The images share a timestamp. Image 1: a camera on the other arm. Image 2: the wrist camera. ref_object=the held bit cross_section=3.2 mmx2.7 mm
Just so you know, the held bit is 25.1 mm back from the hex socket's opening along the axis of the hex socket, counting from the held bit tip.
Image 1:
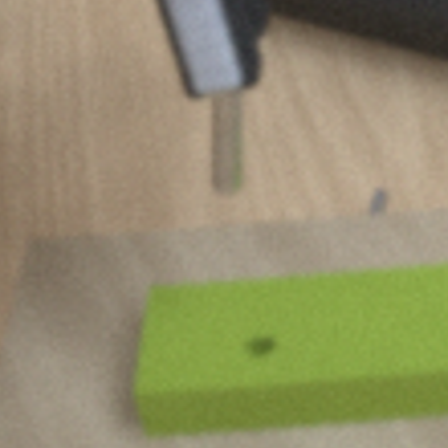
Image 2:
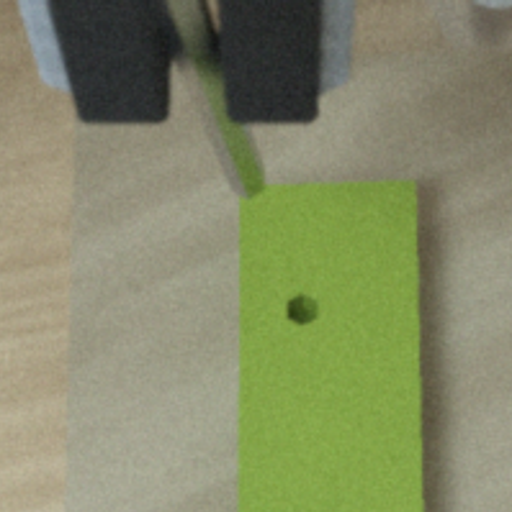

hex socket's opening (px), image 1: (260, 345)
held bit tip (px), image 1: (226, 187)
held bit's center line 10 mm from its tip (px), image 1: (226, 112)
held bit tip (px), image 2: (249, 181)
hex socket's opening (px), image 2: (302, 308)
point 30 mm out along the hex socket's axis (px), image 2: (287, 140)
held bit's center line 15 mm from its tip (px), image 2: (214, 93)
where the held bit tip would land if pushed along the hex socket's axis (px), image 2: (270, 312)
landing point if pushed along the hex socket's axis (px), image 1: (262, 365)

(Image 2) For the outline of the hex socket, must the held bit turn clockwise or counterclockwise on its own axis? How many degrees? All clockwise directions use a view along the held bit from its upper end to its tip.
0°

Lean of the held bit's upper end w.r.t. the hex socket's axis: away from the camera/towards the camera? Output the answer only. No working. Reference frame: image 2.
towards

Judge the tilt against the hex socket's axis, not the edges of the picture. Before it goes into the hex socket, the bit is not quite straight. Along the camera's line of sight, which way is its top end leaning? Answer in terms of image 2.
Toward the camera

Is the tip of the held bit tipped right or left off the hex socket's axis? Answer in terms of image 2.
right

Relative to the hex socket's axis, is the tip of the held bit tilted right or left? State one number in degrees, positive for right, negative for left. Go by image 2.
5
